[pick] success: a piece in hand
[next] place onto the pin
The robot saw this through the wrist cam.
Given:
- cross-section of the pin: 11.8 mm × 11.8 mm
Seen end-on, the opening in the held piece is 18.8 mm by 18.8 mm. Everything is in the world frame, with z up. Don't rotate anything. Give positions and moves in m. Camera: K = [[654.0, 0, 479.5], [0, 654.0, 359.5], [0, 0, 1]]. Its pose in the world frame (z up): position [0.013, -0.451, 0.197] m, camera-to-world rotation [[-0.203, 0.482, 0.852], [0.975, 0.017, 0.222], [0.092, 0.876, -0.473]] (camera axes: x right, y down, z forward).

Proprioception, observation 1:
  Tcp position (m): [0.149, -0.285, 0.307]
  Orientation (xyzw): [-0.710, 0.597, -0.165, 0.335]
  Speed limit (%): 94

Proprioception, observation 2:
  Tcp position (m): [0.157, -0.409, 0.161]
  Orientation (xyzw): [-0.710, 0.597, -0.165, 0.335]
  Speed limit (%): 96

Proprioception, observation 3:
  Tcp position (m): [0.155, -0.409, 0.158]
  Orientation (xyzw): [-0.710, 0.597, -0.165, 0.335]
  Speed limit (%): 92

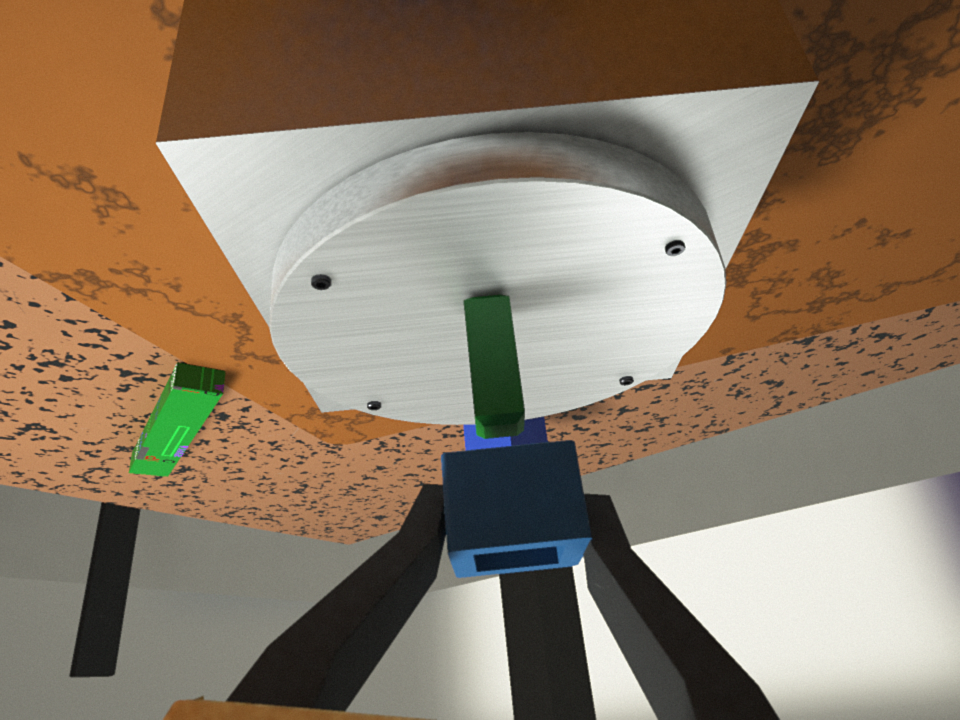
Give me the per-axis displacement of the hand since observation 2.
[-0.002, 0.000, -0.003]

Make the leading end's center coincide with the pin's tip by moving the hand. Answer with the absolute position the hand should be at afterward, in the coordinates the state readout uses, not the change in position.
[0.157, -0.409, 0.148]

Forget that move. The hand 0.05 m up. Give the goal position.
[0.155, -0.409, 0.208]
